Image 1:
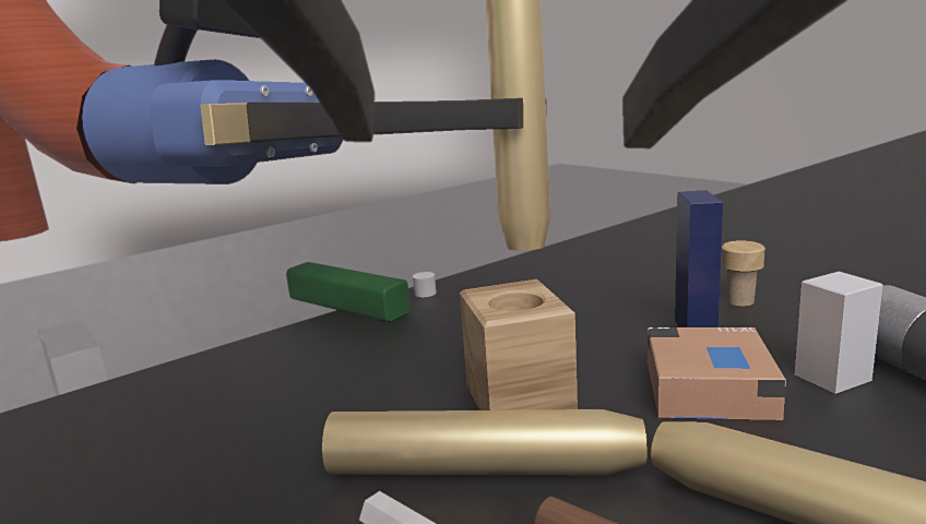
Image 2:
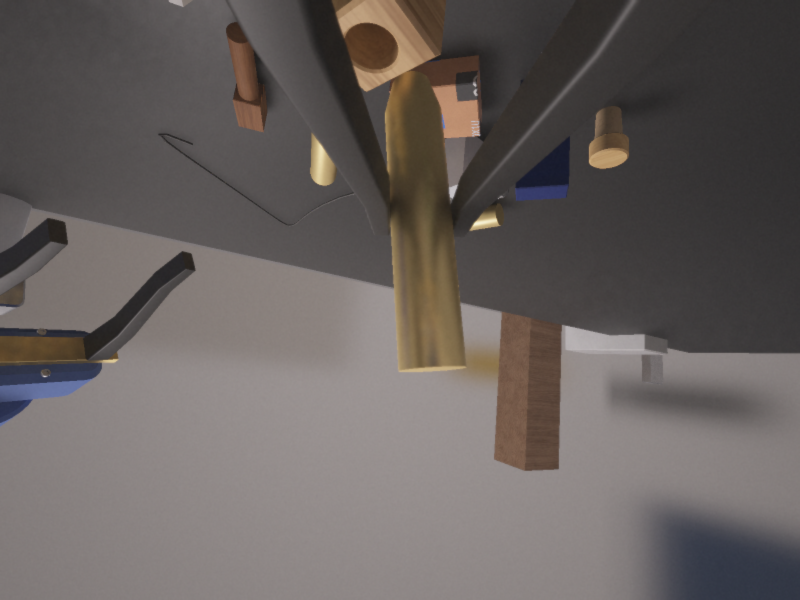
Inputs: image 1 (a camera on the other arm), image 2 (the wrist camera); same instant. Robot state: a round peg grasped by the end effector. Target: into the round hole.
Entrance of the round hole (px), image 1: [515, 299]
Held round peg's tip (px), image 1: [525, 248]
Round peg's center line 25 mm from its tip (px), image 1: [522, 191]
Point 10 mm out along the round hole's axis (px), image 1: [514, 277]
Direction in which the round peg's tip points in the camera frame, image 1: [0.06, 0.99, 0.13]
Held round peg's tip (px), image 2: [411, 87]
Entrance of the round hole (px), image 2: [371, 49]
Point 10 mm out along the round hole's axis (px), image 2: [368, 69]
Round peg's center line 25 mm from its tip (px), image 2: [414, 138]
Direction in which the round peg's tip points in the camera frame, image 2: [-0.05, -0.97, 0.25]
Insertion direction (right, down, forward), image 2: [0.10, -0.98, 0.19]
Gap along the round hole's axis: 17.3 mm
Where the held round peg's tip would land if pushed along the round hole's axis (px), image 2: [415, 51]
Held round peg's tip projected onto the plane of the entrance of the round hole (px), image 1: [527, 285]
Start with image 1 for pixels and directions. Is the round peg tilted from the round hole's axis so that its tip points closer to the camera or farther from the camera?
Closer
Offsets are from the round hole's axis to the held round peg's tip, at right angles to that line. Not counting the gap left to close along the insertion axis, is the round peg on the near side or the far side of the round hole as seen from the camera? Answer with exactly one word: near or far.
far
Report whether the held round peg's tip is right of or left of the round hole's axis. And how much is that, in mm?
5.6 mm right
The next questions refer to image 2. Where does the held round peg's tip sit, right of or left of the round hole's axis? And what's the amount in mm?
18.6 mm right
